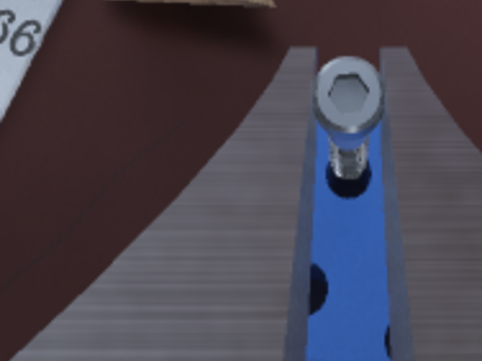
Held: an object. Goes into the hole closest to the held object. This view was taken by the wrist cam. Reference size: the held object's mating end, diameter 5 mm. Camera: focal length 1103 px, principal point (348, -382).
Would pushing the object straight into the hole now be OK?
Yes. It's lined up and straight, so slide it straight in.
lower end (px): (348, 159)
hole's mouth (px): (348, 173)
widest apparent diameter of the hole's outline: 51 px
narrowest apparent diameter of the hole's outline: 46 px
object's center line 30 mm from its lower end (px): (348, 108)
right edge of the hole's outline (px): (371, 173)
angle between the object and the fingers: 36.0°
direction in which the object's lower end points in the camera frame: [0.00, 0.59, 0.81]
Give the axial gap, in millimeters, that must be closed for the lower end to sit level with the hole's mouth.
Can't tell exactly from nearly end-on: about 0 to 15 mm. A side view would settle it.
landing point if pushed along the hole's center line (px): (348, 173)
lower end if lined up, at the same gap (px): (348, 159)
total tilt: 0.0°
